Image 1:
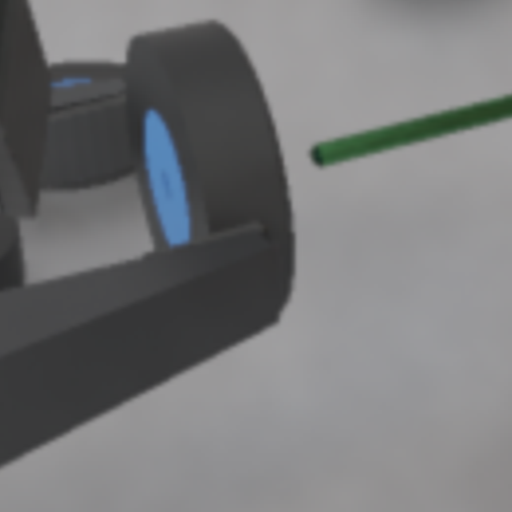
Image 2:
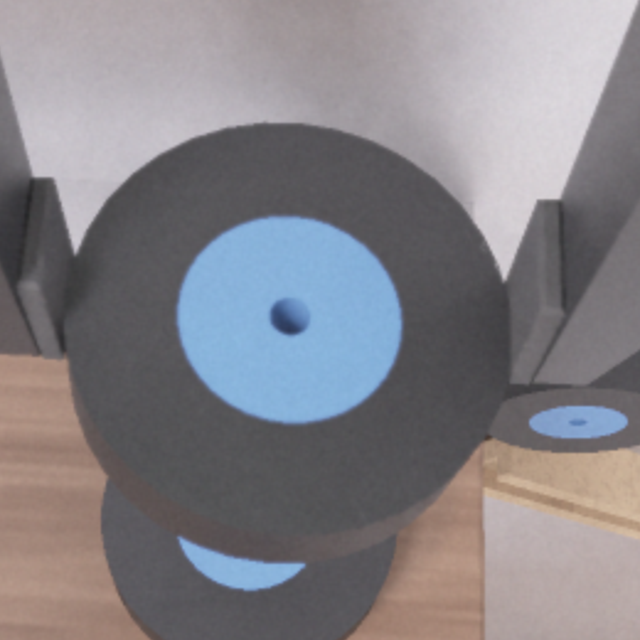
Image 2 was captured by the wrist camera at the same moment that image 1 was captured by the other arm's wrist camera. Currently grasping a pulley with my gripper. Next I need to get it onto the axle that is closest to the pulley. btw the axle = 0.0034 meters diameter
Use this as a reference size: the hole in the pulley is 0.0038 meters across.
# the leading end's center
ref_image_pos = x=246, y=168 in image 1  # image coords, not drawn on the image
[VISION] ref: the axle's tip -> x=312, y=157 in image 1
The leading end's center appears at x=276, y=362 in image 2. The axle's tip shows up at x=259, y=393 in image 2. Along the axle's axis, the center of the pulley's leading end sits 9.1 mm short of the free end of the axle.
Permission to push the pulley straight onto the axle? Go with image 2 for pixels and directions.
No. Swing the pulley's rear end 4 degrees to the left, pivoting on its leading end. Move the pulley 1.4 mm to the left. Then slide it straight on.
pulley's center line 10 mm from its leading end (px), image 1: x=174, y=183
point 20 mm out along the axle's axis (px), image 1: x=173, y=192
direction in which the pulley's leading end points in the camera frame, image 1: [0.95, -0.22, 0.23]
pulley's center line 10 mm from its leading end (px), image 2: x=288, y=321
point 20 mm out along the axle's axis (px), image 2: x=265, y=314
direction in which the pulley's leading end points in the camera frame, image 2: [-0.05, 0.36, 0.93]
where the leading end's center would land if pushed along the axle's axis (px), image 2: x=273, y=395
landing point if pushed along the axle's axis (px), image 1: x=308, y=152
